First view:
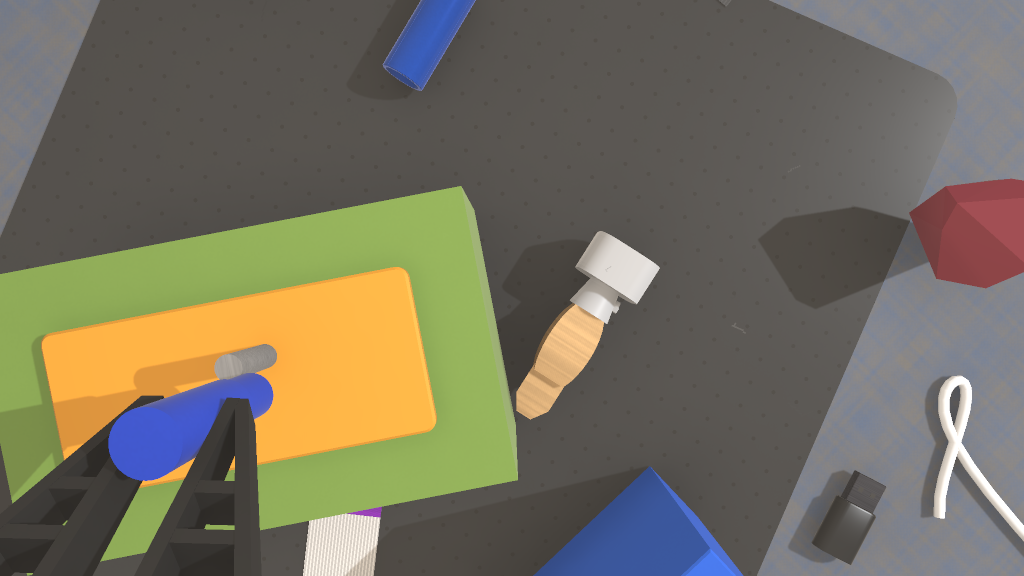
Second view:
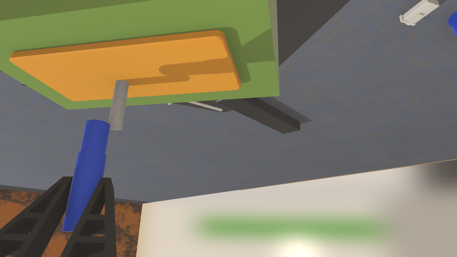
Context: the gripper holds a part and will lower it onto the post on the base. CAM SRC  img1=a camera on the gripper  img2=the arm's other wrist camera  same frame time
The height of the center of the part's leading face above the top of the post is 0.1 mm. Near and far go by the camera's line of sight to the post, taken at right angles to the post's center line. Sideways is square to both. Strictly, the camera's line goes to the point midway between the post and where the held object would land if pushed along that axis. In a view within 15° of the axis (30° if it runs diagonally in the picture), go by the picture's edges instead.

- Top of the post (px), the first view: [228, 368]
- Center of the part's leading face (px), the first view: [251, 395]
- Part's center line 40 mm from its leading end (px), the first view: [172, 431]
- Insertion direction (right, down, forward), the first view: [-0.01, -0.01, 1.00]
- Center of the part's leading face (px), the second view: [98, 123]
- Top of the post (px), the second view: [114, 128]
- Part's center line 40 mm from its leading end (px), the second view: [82, 208]
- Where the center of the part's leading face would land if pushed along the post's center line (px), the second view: [98, 123]
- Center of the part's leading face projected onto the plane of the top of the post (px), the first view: [251, 395]
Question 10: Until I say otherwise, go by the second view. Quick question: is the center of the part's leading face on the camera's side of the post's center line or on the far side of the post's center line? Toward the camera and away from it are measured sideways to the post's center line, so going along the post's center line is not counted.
Camera's side
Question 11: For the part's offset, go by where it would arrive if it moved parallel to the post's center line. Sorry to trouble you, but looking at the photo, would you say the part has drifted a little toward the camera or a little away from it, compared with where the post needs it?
toward
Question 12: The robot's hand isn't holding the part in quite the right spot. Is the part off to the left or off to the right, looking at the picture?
It's off to the left.
